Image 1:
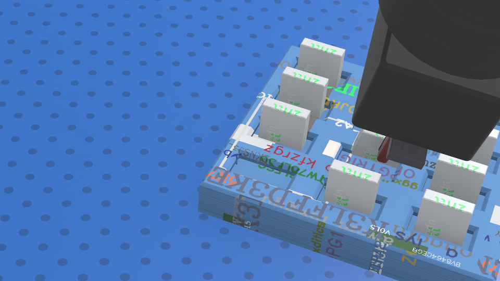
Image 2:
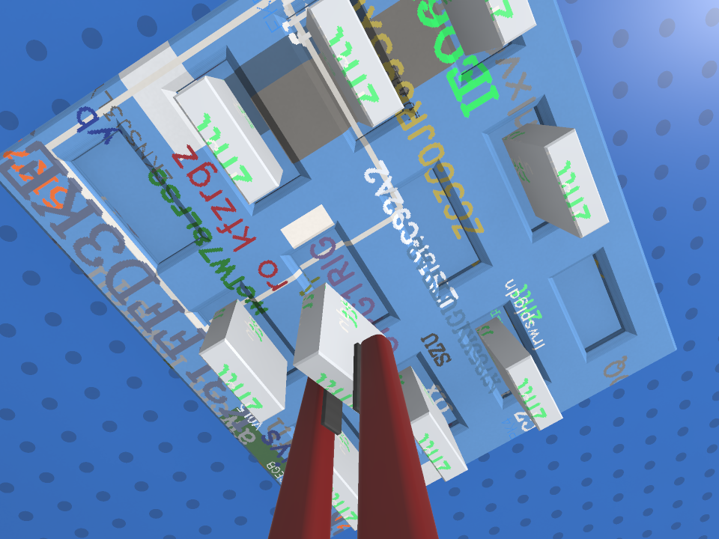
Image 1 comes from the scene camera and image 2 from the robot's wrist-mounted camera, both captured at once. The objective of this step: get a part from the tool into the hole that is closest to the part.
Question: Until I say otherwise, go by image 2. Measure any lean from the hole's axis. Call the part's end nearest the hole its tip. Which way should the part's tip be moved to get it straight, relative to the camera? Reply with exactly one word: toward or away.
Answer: away
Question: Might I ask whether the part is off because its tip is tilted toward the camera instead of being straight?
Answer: Yes
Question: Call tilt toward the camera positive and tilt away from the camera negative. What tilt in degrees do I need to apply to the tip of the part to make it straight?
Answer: -16°
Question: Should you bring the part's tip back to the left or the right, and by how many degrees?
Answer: The left, 10°
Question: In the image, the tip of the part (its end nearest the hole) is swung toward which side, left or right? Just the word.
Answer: right
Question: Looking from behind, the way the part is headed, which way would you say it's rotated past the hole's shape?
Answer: Counterclockwise.
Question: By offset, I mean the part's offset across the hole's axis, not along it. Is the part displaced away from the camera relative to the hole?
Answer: Yes
